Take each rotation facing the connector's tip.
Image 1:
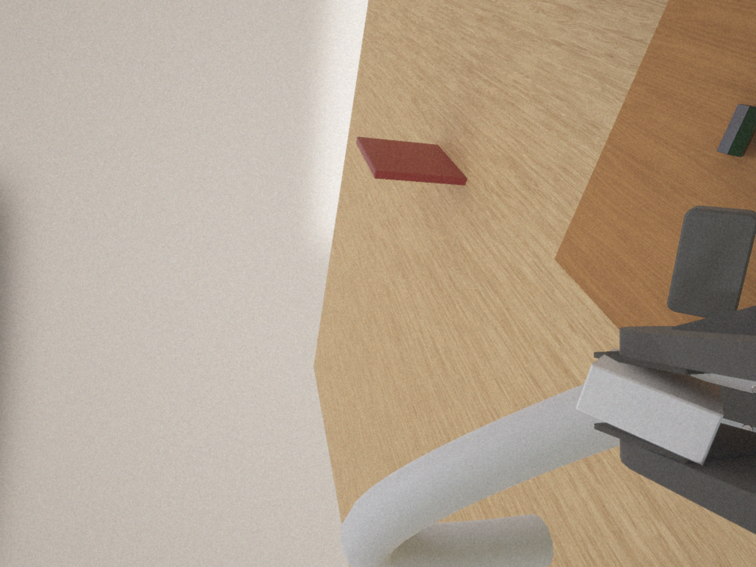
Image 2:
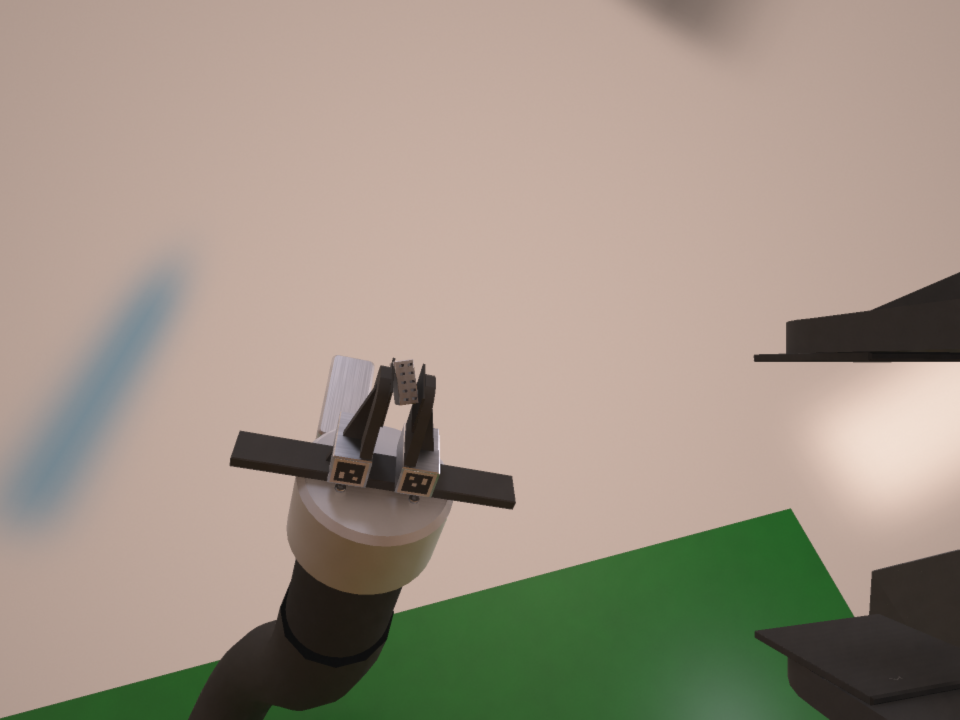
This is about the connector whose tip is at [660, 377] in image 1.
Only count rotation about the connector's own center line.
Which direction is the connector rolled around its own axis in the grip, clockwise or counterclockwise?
Counterclockwise
